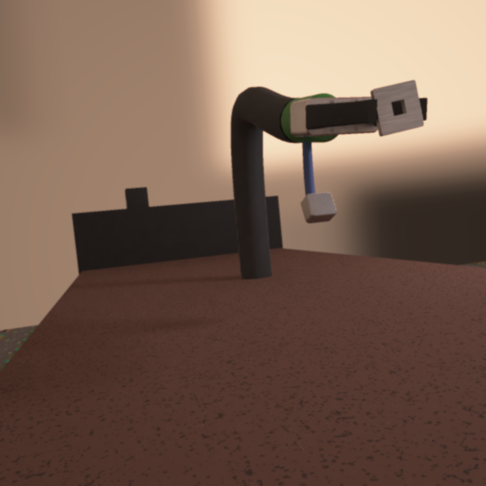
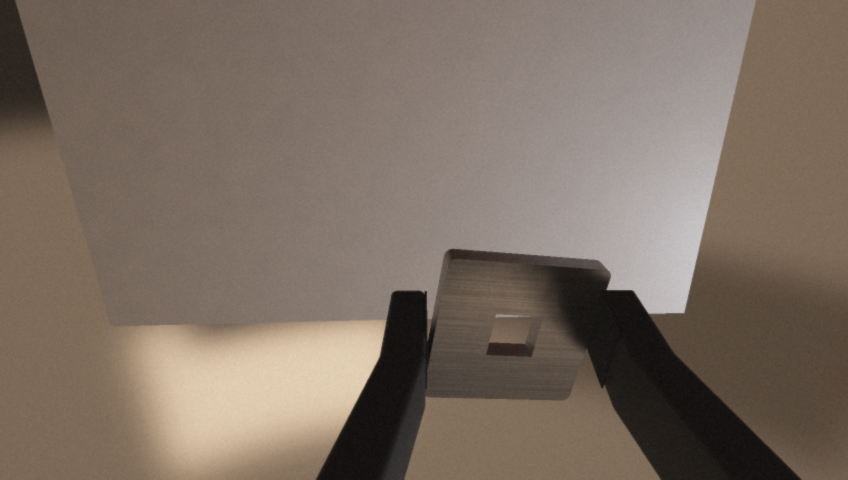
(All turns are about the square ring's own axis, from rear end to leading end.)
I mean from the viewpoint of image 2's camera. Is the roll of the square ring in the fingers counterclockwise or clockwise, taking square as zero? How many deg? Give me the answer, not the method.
clockwise, 9°
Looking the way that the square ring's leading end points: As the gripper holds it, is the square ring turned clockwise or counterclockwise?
clockwise
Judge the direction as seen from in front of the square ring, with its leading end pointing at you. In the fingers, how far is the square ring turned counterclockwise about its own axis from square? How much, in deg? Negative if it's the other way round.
9
